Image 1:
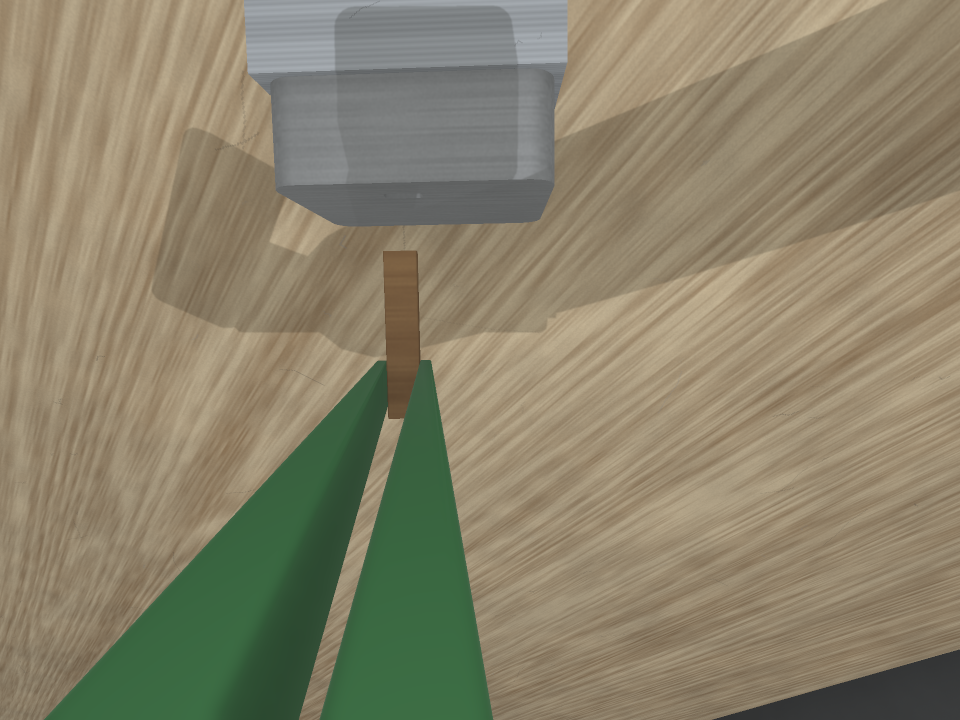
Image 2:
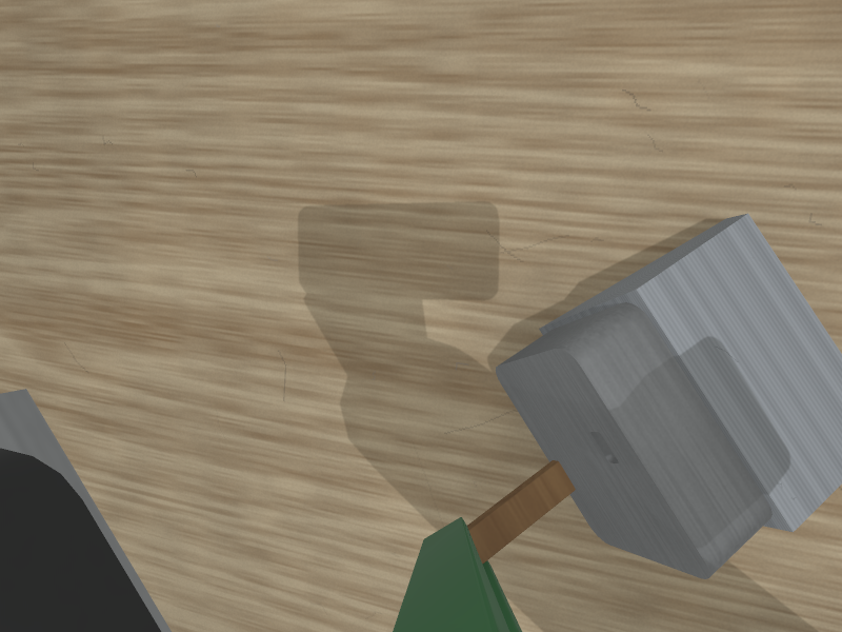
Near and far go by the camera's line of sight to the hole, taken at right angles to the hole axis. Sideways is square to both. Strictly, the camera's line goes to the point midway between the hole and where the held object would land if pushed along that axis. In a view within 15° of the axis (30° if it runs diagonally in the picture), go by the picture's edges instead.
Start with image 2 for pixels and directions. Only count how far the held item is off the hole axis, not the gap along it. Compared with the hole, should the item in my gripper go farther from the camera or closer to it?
It should go farther from the camera.

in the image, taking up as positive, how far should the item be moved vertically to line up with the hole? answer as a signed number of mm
-0.8 mm

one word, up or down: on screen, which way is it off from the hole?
up
